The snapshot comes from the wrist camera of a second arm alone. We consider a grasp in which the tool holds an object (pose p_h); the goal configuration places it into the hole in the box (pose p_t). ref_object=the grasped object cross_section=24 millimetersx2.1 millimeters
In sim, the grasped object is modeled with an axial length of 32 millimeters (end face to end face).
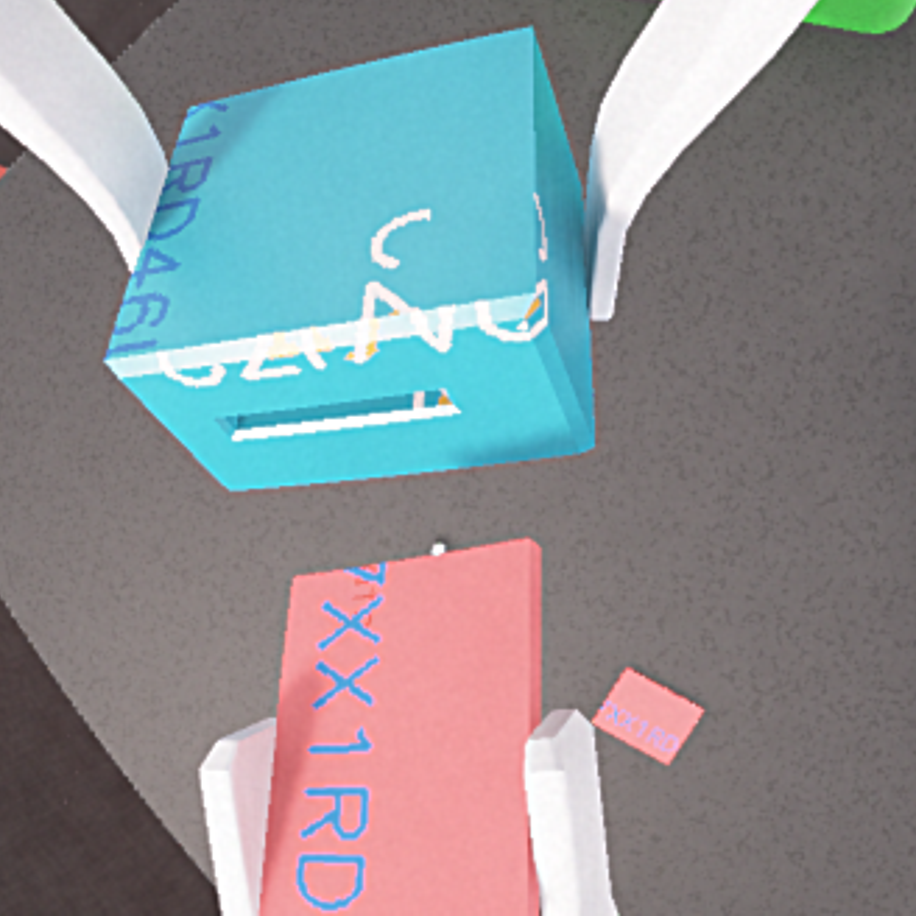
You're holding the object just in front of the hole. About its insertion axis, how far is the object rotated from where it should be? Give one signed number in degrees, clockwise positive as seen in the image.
-10.4°

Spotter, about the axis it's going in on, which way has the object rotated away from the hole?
Counterclockwise

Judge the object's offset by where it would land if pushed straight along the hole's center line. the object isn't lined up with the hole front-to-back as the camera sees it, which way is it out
forward, toward the camera

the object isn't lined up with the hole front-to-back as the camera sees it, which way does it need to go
back, away from the camera

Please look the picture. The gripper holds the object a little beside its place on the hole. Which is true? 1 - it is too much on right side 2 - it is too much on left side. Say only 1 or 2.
1

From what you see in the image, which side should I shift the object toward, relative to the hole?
The left

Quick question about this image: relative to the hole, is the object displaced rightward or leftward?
It's displaced rightward.

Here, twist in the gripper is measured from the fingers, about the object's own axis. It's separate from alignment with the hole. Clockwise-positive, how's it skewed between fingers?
-10.4°

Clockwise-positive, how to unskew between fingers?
+10.4°

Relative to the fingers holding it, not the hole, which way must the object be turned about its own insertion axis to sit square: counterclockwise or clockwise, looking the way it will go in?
Clockwise
